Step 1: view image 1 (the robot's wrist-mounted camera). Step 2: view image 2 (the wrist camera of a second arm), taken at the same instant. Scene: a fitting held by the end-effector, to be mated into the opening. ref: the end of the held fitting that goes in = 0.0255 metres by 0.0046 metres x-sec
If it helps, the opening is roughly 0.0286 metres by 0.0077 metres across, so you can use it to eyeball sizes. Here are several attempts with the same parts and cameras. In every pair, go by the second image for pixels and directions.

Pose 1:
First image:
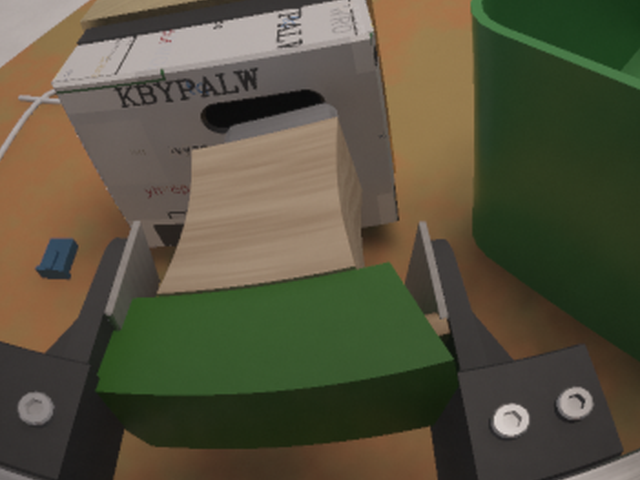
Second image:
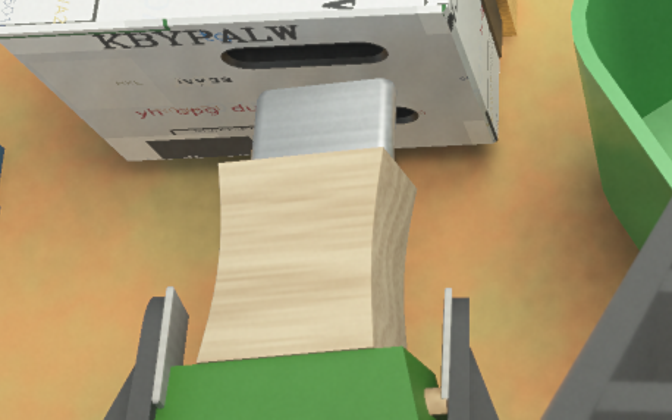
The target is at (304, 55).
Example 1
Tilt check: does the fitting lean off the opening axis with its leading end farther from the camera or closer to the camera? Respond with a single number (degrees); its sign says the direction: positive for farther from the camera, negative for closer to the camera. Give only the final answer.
2

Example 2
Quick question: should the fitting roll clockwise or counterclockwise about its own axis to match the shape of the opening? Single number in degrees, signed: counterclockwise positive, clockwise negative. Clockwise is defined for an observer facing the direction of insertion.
-6

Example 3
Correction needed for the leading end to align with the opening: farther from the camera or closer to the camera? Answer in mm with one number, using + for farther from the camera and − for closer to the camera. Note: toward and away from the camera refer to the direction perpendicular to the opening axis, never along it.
4

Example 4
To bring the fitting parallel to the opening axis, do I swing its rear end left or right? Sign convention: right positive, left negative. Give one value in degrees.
0

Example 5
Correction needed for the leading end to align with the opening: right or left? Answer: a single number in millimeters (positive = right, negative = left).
-4

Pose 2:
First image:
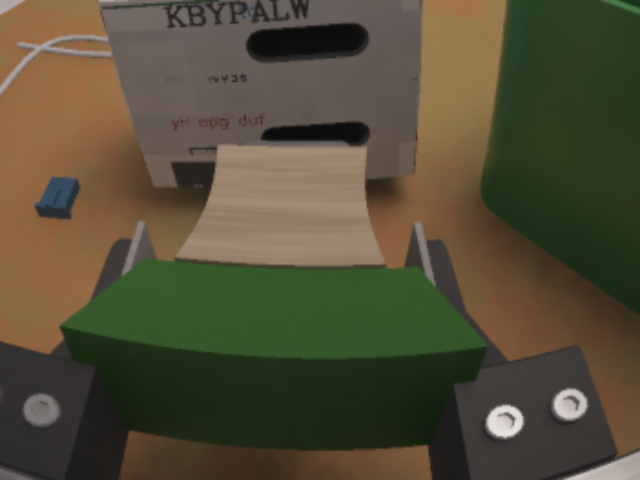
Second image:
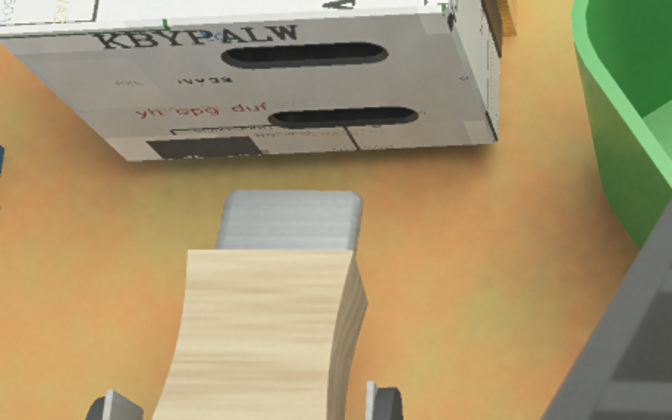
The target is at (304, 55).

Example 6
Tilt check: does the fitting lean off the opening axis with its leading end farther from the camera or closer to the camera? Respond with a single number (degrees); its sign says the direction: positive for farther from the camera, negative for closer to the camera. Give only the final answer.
11

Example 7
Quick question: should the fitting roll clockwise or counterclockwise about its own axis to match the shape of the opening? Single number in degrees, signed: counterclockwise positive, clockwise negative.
4

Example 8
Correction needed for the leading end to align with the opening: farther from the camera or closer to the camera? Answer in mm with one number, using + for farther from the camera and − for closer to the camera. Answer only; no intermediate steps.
-16

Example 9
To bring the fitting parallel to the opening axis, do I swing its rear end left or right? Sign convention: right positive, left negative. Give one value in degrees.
5

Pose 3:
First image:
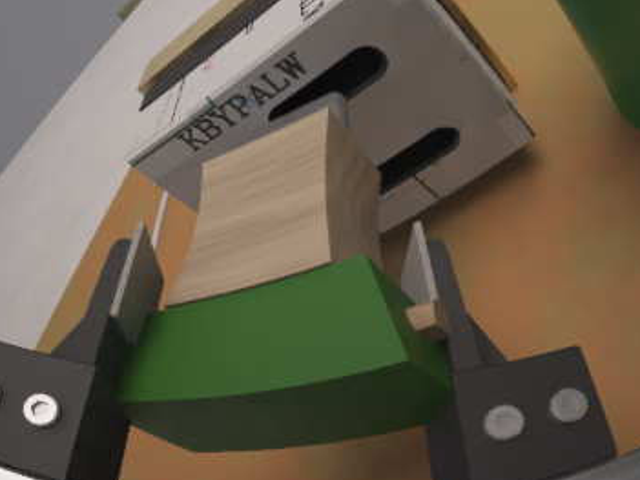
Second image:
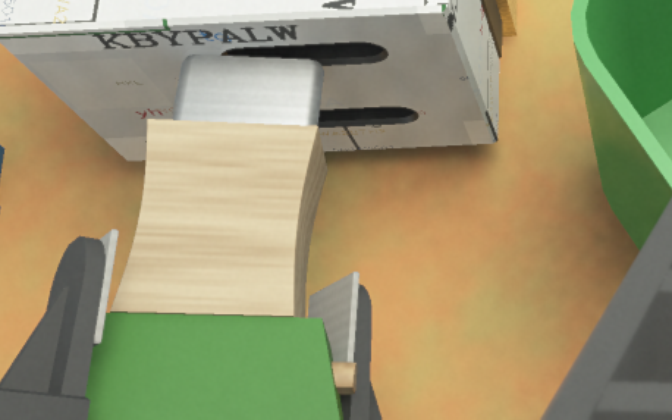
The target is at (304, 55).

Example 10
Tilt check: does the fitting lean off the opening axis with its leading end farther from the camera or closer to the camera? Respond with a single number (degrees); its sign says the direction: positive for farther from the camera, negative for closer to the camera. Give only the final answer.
2

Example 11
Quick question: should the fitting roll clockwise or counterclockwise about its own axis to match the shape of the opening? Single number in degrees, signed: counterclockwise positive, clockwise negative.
9

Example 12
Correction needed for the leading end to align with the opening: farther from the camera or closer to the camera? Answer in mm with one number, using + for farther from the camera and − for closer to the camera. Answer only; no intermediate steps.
-3

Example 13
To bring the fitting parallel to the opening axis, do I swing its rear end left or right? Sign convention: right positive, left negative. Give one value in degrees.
2

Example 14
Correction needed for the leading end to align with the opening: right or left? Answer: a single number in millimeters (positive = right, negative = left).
9

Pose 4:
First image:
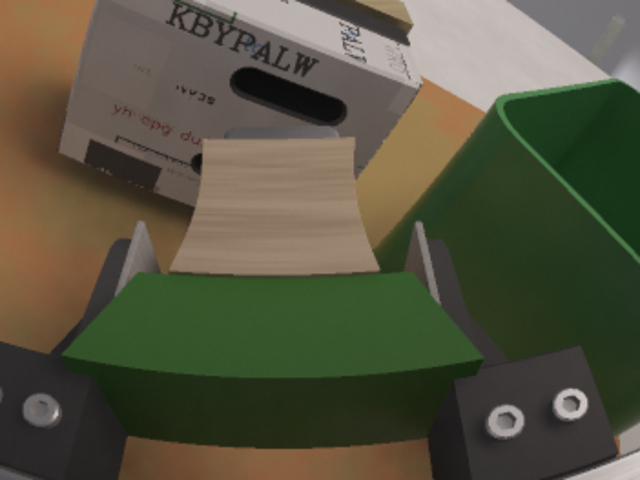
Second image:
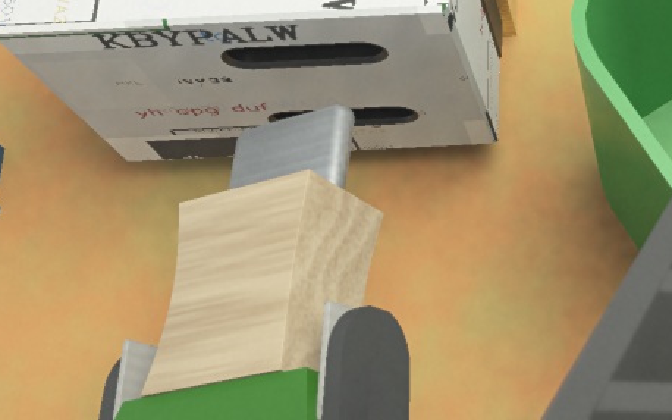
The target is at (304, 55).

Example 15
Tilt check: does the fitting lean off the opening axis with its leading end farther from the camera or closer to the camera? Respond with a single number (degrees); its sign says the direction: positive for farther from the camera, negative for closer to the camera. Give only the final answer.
5

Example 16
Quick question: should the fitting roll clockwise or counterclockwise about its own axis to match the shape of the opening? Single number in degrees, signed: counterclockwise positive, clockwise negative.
-26

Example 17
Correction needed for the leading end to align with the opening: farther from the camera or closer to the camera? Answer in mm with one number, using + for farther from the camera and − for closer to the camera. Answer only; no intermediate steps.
-2

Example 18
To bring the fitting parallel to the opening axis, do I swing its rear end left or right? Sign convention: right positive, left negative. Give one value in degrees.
3

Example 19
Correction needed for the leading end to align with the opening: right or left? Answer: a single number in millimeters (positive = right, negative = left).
1
